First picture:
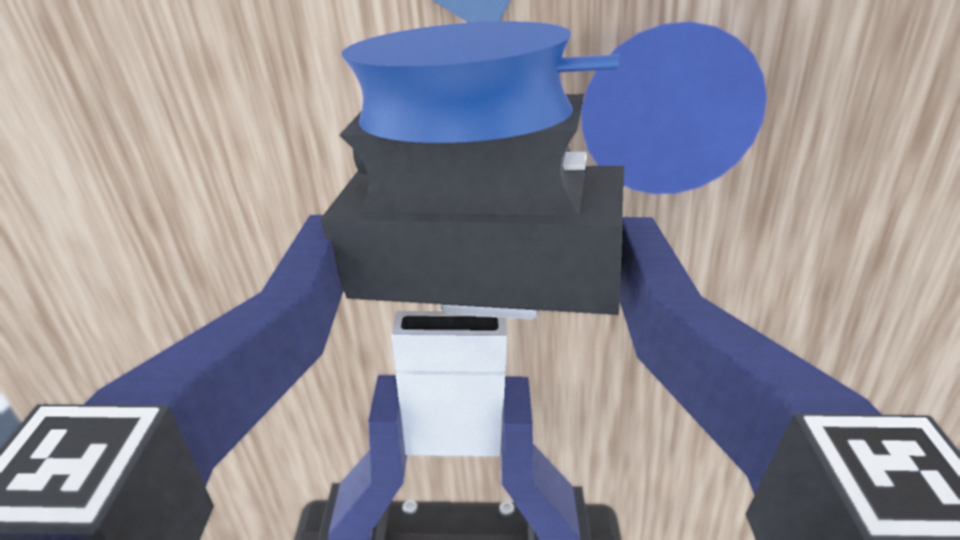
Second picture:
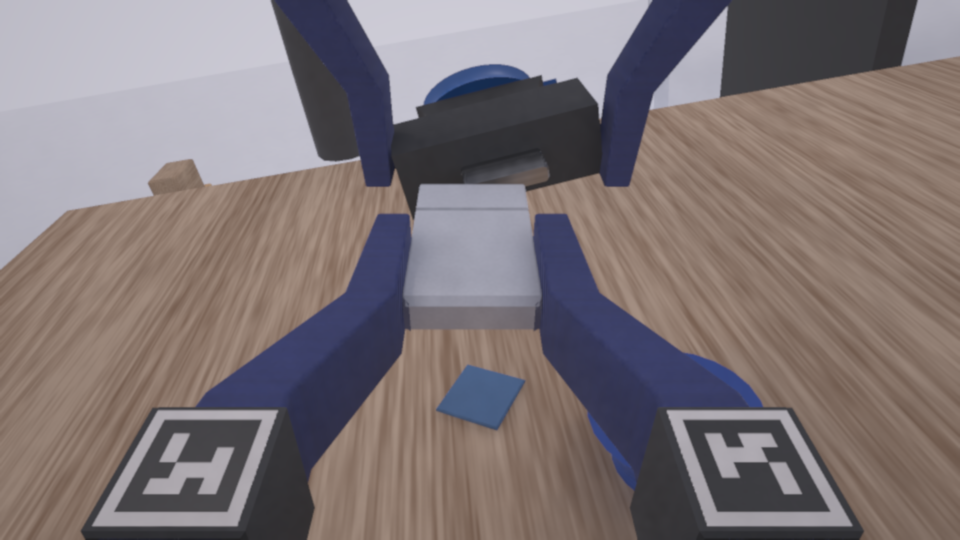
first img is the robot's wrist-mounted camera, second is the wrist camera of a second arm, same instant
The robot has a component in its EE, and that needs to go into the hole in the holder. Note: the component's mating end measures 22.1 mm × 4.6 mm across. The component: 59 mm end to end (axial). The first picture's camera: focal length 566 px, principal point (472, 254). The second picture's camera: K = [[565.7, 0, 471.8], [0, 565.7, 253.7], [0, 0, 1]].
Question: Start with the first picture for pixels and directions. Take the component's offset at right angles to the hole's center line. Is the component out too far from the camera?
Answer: No
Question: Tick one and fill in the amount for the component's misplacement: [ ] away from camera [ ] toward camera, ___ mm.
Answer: Toward camera, 1.9 mm
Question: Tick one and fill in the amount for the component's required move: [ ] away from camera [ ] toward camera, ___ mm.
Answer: Away from camera, 1.9 mm
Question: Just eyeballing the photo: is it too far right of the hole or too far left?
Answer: It's too far right.
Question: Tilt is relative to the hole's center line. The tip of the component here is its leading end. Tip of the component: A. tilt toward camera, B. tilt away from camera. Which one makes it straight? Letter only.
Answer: A
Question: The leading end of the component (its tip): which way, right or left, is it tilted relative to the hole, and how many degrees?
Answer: Right, 7°
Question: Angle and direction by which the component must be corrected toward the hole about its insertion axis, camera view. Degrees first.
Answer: 12° counterclockwise
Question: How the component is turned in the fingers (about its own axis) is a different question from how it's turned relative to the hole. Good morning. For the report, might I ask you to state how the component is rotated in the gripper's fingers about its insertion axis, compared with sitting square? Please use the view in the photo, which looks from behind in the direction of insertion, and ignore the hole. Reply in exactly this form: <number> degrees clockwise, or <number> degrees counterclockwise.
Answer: 12 degrees clockwise
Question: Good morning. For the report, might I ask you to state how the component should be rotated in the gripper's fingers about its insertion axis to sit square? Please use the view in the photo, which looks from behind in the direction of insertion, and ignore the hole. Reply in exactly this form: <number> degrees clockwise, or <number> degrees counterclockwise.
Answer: 12 degrees counterclockwise
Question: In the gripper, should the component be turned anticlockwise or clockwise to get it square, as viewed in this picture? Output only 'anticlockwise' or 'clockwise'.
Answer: anticlockwise
